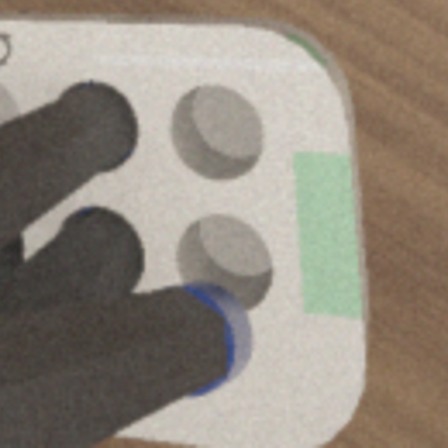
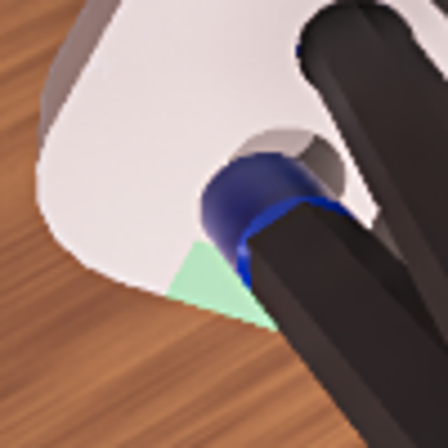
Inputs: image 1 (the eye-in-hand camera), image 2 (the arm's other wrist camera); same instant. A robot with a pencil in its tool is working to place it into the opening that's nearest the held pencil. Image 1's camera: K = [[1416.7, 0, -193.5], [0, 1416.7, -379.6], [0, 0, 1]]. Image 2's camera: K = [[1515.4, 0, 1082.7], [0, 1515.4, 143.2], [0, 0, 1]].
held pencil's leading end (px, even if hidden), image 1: (206, 332)
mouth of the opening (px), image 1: (224, 264)
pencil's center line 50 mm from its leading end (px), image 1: (94, 371)
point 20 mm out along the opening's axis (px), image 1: (203, 301)
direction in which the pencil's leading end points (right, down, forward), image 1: [0.41, 0.36, 0.84]
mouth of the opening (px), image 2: (286, 180)
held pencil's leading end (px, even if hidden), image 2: (258, 201)
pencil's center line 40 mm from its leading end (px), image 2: (415, 381)
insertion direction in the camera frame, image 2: [-0.53, -0.28, 0.80]
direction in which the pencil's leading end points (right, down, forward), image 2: [-0.66, -0.30, 0.69]
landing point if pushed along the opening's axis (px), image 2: (244, 157)
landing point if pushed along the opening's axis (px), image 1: (220, 303)

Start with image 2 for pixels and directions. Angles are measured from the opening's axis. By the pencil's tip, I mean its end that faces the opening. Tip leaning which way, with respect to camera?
Toward the camera.

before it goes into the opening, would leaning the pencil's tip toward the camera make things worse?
yes

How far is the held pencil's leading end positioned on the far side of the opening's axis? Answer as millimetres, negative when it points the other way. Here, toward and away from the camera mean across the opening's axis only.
-3.4

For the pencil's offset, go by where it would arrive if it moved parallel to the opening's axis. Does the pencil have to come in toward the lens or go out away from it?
out

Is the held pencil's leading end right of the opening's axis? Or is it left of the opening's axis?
left

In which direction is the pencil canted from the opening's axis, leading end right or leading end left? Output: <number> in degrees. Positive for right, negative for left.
-8.7

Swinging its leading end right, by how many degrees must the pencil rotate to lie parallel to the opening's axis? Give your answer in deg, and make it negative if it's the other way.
8.7
